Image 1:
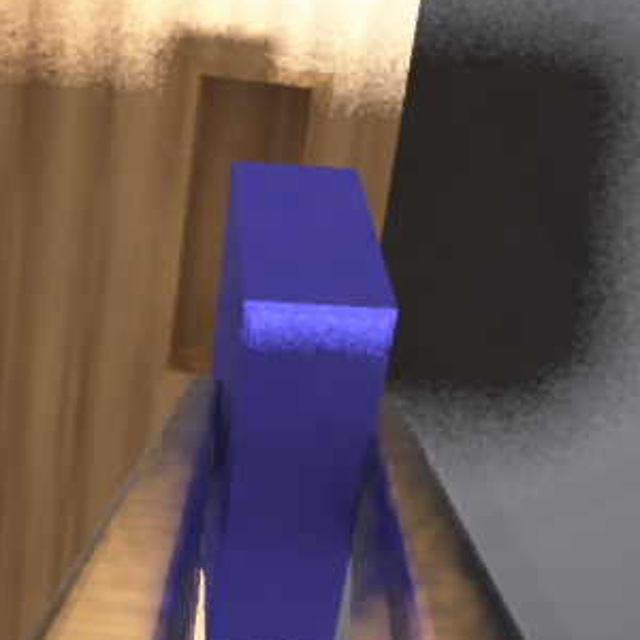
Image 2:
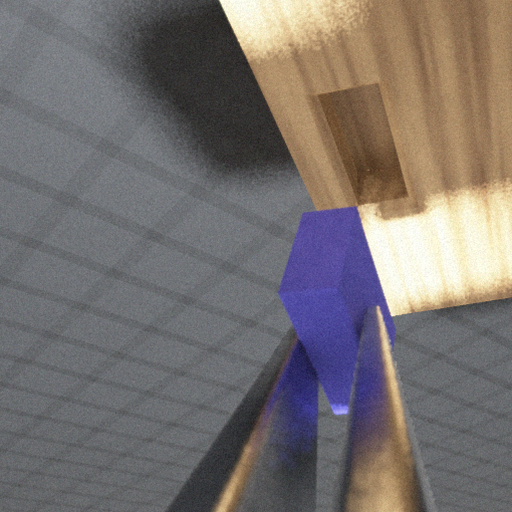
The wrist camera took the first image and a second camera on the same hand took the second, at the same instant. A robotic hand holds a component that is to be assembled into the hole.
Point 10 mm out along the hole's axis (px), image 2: [370, 194]
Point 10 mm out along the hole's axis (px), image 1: [232, 263]
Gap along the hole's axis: 29 mm
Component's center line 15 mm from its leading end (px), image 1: [286, 442]
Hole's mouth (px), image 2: [367, 157]
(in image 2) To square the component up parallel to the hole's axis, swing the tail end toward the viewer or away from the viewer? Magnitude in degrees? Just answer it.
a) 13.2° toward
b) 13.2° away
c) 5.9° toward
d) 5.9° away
b
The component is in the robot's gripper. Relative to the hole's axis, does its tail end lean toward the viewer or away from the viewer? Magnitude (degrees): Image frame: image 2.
Toward, 13.2°
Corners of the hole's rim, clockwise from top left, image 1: [198, 76], [313, 90], [271, 390], [164, 376]
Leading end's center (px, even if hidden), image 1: [272, 328]
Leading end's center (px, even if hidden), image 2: [353, 274]
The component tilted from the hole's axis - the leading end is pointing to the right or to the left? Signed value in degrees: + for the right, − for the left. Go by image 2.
9.2
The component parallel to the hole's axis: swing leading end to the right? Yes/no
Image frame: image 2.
No
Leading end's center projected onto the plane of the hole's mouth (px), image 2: [348, 160]
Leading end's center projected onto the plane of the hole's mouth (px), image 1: [274, 244]
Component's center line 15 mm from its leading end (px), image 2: [341, 333]
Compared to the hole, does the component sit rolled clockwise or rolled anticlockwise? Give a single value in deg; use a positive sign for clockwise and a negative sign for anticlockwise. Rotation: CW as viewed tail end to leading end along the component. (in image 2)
-1.7
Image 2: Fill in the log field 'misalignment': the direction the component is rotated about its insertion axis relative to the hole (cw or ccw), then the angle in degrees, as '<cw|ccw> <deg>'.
ccw 1.7
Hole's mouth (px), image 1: [236, 238]
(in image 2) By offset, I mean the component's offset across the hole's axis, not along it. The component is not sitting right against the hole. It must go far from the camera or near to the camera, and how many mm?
Near to the camera, by 1 mm.
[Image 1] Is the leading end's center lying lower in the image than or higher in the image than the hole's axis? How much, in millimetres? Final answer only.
0 mm
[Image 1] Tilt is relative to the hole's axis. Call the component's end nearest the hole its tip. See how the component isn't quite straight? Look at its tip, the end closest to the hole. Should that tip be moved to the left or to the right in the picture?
Right
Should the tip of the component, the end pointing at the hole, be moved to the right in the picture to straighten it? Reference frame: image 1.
Yes
